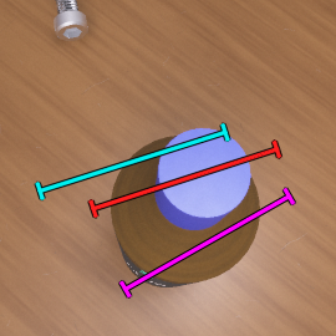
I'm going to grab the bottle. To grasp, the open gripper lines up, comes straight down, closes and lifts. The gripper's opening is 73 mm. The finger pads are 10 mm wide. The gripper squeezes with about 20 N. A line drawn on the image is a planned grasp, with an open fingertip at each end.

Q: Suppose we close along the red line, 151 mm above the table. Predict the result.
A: It's held firmly, and lifts cleanly.
